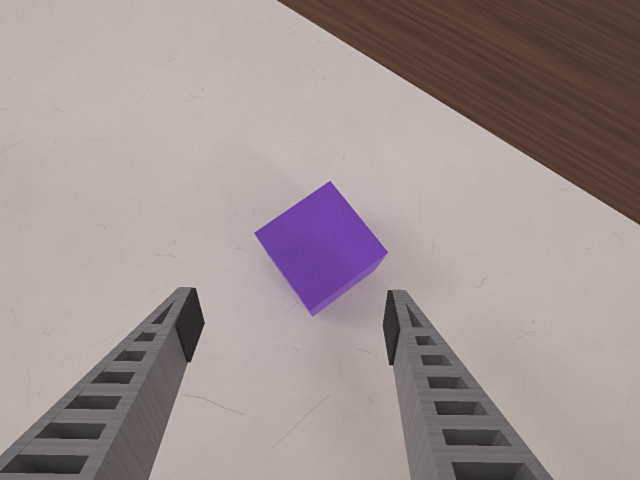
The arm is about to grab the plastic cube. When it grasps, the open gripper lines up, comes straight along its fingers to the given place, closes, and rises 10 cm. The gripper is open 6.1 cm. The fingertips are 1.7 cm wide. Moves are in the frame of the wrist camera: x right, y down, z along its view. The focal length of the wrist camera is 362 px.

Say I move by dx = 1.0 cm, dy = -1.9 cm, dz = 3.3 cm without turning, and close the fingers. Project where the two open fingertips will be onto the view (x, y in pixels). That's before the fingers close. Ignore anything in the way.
[249, 246] and [393, 248]

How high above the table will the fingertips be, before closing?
2.2 cm

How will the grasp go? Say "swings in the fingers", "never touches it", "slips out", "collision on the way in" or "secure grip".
secure grip
